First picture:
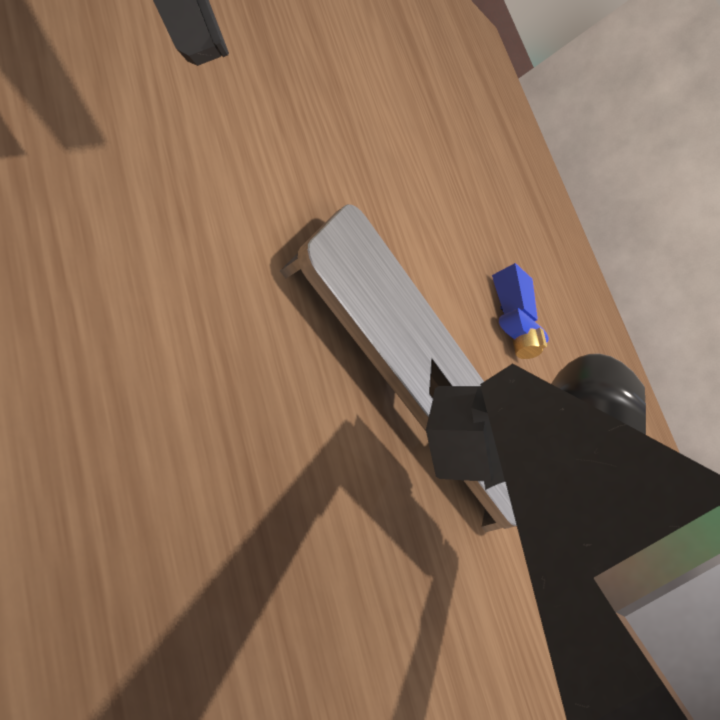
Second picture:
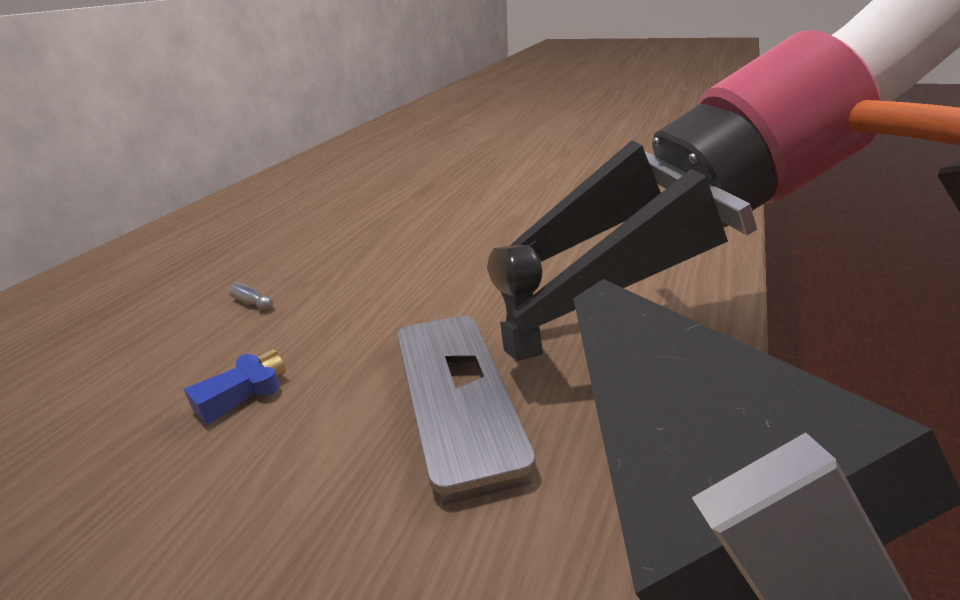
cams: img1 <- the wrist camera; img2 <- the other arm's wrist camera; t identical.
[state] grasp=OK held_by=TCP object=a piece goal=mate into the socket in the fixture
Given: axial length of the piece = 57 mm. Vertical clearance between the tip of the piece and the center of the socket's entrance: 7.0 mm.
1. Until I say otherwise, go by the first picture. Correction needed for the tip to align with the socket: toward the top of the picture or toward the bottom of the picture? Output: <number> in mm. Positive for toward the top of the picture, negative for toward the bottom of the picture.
9.6
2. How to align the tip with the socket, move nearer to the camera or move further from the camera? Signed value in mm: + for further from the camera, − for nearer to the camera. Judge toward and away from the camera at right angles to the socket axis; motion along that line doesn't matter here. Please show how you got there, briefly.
The first picture: tip at x=436, y=438, socket at x=449, y=400
The second picture: tip at x=524, y=353, socket at x=464, y=368
Let g be the gap along the axis, d the offset away from the first picture's camera, and s the offset downward in the first picture
s ≈ 9.6 mm
In the first picture it looks -7.9 mm out along the axis: 0.89 g + 0.46 d - 0.01 s = -7.9
In the second picture it looks 31.7 mm across the axis (right is positive): -0.94 d + 0.33 s = 31.7
Solving: g = 6.9 mm, d = -30.4 mm
Answer: 30.4
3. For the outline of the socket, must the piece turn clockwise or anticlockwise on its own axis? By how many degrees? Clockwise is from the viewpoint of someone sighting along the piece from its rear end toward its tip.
anticlockwise, 1°
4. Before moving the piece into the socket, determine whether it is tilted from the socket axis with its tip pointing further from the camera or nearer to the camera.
nearer
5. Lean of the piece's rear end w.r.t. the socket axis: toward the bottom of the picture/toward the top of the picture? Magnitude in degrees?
down, 22°
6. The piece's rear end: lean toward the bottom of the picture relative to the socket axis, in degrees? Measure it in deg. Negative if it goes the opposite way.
22
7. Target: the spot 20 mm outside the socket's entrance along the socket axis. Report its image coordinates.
x=499, y=380
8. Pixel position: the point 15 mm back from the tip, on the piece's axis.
x=486, y=439
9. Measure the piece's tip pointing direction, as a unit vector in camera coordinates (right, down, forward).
[-0.92, 0.02, 0.40]
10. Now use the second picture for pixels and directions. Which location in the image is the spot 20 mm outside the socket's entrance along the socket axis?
x=462, y=338
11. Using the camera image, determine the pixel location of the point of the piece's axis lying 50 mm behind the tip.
x=512, y=259
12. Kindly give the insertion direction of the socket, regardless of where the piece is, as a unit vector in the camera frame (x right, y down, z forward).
[0.05, 0.85, 0.52]
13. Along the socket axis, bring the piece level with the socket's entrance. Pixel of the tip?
x=524, y=364
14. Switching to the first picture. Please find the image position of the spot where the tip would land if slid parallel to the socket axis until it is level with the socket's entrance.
x=418, y=445
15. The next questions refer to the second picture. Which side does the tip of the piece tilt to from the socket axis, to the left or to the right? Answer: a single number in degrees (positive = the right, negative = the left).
5
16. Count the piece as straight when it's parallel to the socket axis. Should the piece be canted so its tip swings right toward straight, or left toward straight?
Left
